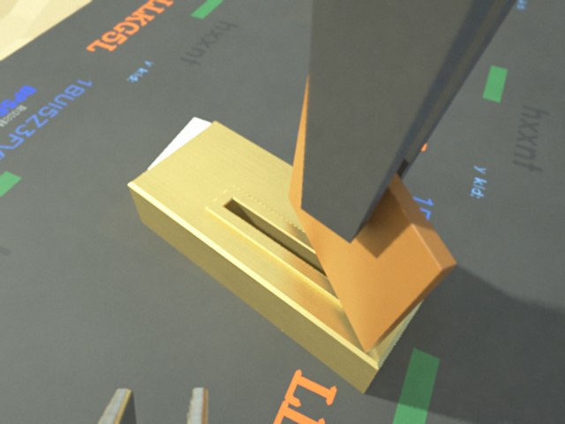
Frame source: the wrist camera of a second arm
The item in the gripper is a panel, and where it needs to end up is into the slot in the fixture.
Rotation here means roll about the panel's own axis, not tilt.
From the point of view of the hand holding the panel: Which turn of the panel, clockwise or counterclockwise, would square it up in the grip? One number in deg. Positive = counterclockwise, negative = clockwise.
+29
